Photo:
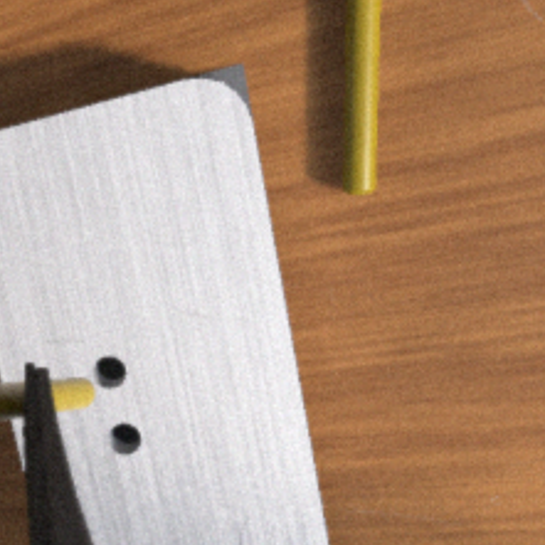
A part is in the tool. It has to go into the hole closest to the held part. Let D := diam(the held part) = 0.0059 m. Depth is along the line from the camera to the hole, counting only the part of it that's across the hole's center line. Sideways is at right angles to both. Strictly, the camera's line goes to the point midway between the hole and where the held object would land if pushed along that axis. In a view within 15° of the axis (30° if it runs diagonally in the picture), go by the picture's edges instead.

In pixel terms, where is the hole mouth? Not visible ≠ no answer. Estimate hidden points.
[109, 372]
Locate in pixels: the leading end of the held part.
[81, 392]
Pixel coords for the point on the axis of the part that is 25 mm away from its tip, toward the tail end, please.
[18, 399]
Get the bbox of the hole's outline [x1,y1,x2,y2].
[92, 356, 126, 389]
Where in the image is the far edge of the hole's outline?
[102, 387]
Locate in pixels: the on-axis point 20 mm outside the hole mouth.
[97, 399]
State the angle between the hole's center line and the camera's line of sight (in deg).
16°
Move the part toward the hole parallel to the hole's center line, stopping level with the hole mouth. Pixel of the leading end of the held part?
[97, 361]
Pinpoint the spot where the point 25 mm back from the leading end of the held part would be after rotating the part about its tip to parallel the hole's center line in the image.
[60, 435]
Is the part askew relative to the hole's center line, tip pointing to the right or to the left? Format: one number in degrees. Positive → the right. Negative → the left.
20
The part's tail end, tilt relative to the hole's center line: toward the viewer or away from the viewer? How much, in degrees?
Toward, 5°
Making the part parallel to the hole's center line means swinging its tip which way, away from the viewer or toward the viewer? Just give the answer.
Toward
